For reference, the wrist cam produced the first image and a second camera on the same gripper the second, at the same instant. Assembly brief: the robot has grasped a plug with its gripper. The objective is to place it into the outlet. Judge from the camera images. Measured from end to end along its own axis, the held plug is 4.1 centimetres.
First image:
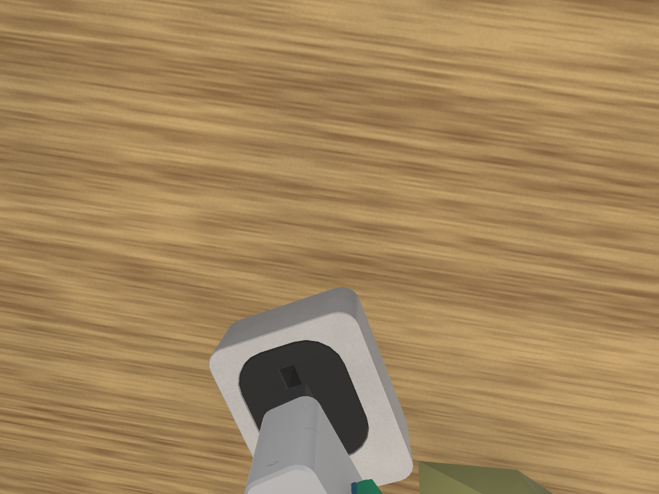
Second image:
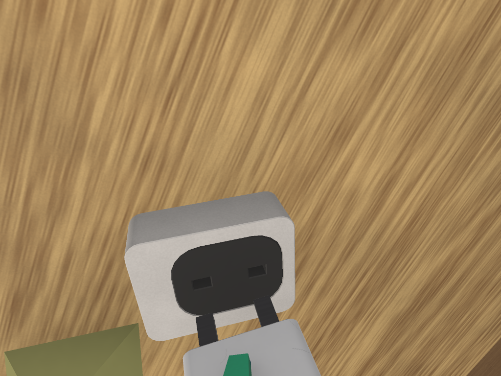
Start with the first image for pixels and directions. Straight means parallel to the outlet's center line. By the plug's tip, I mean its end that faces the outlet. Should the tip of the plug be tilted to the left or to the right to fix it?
The tip should be tilted to the right.
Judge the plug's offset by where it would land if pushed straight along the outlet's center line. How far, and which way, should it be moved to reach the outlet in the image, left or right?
6.4 mm left
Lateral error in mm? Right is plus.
6.4 mm
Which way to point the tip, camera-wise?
Toward the camera.
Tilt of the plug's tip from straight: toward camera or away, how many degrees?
Away, 2°
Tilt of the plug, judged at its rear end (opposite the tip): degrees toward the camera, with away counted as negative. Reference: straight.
2°
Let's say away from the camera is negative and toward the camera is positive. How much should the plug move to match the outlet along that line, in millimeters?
-2.3 mm
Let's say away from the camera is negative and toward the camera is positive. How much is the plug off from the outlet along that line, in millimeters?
+2.3 mm
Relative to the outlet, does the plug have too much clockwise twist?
No.
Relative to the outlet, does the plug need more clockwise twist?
Yes.
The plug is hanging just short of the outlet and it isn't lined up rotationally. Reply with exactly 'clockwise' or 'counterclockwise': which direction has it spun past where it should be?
counterclockwise
